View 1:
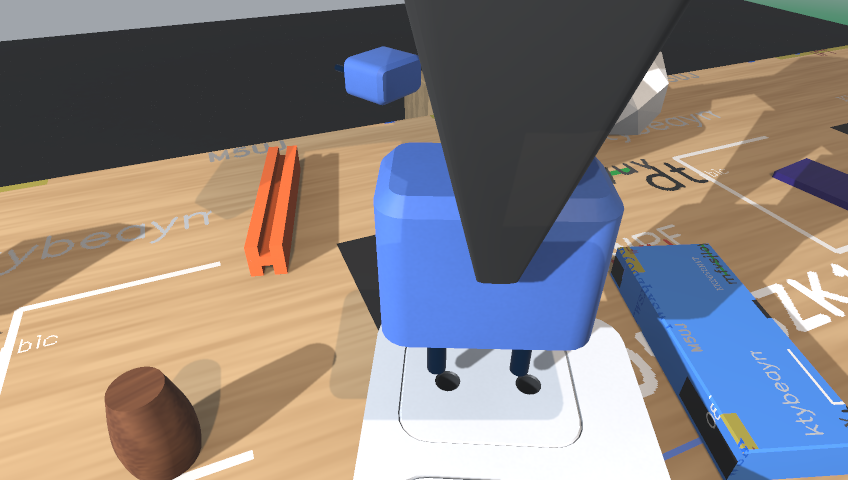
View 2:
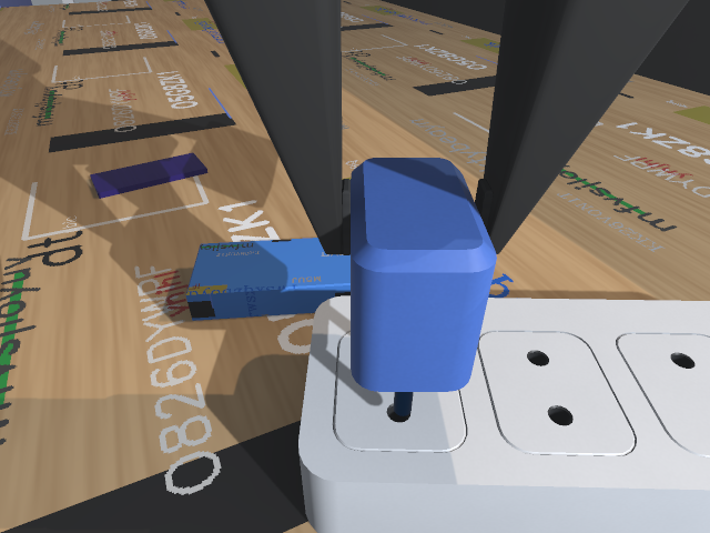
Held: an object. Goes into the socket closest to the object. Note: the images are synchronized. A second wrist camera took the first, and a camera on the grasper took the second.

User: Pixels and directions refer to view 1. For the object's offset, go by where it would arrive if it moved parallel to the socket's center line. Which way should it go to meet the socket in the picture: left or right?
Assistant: Right
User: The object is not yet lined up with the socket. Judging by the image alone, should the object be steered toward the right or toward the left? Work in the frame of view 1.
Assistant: Toward the right
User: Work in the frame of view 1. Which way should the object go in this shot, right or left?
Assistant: It should go right.
